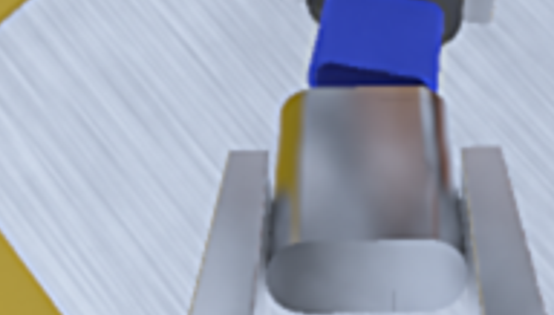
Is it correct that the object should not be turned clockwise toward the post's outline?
No

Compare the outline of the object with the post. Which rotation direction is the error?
Counterclockwise

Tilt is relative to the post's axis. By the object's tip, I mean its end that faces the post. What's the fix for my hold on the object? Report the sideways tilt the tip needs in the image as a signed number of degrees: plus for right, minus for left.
6°

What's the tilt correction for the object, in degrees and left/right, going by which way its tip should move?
6° right

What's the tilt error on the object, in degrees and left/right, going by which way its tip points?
6° left
